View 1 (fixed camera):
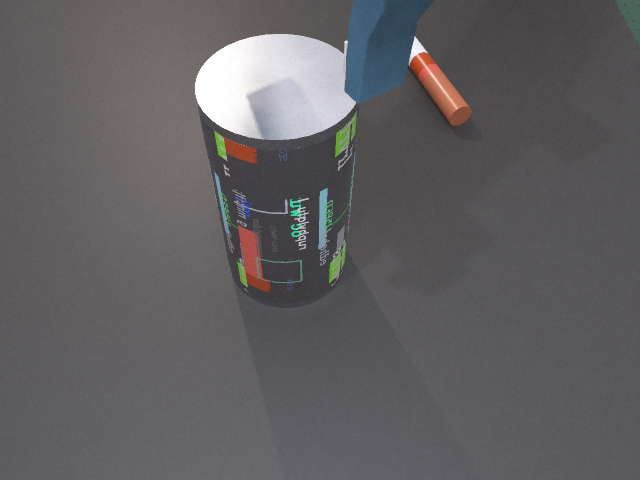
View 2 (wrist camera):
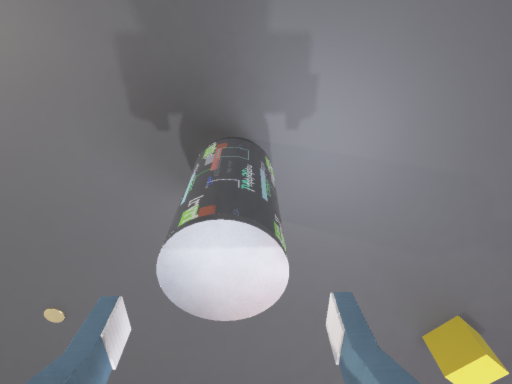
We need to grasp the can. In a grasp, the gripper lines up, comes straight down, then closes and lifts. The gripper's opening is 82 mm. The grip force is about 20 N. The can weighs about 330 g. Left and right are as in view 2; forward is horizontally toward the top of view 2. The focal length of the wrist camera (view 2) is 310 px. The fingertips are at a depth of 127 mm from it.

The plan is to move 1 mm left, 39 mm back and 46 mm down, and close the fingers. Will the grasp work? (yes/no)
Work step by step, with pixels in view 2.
Open fingertips: [165, 297] and [302, 294]
Their height above the table: 104 mm
Way in: clear.
The fingers overlap it by 18 mm from their tips.
They meet a corner or a slope.
That's too steep for friction to hold.
Answer: no

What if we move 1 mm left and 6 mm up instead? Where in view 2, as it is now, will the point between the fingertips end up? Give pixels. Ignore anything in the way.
[223, 324]

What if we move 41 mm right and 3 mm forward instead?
[328, 304]

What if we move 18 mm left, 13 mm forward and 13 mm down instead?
[187, 265]

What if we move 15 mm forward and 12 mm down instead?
[228, 261]
